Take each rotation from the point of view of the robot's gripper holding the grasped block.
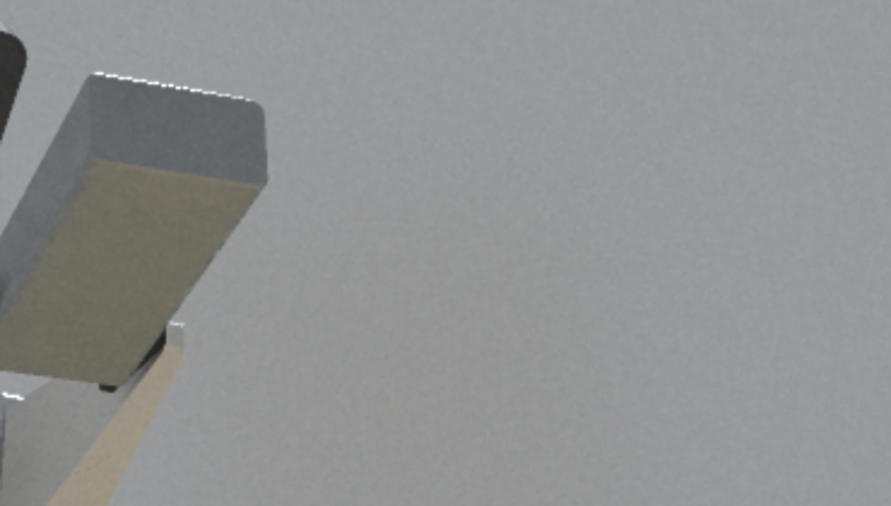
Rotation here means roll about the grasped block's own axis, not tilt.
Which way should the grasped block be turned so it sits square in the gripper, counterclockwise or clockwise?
Counterclockwise
